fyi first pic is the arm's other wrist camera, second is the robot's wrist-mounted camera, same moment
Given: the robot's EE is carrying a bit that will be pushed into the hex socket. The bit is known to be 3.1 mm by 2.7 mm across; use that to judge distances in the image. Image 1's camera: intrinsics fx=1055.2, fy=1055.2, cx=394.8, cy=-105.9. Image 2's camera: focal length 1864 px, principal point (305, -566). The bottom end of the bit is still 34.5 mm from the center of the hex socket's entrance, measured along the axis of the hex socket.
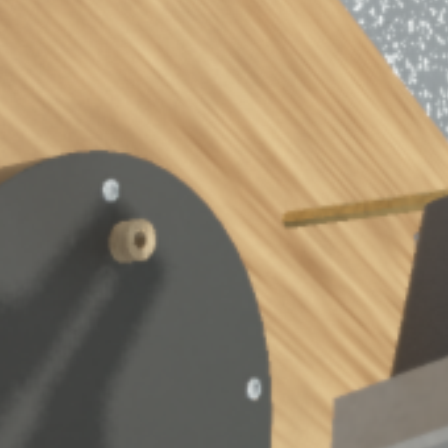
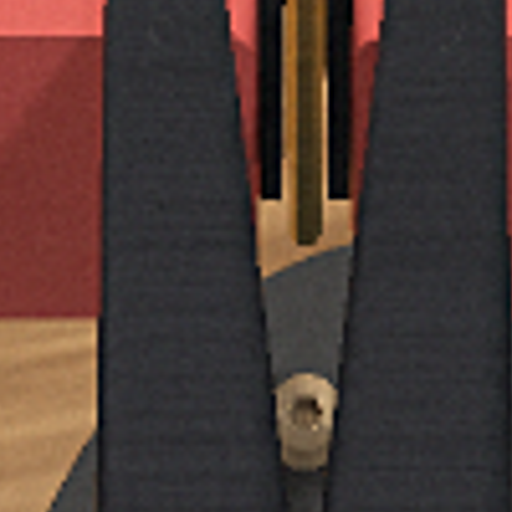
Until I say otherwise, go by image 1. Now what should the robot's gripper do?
It's lined up and straight, so slide it straight in.
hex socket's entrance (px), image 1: (141, 239)
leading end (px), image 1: (286, 219)
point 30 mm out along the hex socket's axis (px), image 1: (266, 222)
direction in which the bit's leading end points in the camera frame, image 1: [-0.85, 0.25, 0.46]
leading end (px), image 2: (305, 233)
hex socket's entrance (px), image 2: (305, 410)
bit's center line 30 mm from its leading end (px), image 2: (305, 40)
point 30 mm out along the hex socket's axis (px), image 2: (305, 259)
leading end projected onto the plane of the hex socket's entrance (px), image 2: (305, 411)
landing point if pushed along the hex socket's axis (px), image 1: (141, 239)
